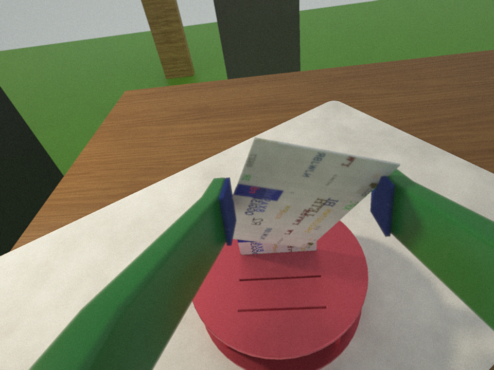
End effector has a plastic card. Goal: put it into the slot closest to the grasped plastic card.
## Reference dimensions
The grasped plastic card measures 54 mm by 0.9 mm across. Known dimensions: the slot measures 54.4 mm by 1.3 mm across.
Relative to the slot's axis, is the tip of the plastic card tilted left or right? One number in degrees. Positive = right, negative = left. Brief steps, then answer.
Tip at [264, 242]
50 mm back along its center line: [294, 200]
If it were straight, that would be at [254, 177]
The difference has a component of 36.1 px right
At about 2.21 px/mm, that's 36.1 / 2.21 = 16.3 mm
Its rear end leans asin(16.3 / 50) = 19° that way, so its tip points left
Final answer: -19
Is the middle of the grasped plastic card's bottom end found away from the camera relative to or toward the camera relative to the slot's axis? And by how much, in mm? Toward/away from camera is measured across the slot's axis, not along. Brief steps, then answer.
Tip at [264, 242], slot at [279, 278]
Gap along the axis ≈ 42.0 mm
Pushed straight in, it lands at [270, 280]
Its miss has a component of 1.0 px toward the camera
Scale that way ≈ 1.36 px/mm
Offset = 1.0 / 1.36 = 0.7 mm
Final answer: toward, 0.7 mm
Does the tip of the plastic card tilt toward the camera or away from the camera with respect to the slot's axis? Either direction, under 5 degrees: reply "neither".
away
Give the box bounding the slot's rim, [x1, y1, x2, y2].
[240, 275, 319, 280]
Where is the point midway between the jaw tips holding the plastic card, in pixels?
[300, 194]
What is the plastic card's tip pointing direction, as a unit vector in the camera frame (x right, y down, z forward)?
[-0.22, 0.52, 0.83]
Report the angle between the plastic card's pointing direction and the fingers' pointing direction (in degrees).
59 degrees
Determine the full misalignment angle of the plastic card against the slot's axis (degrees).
25 degrees
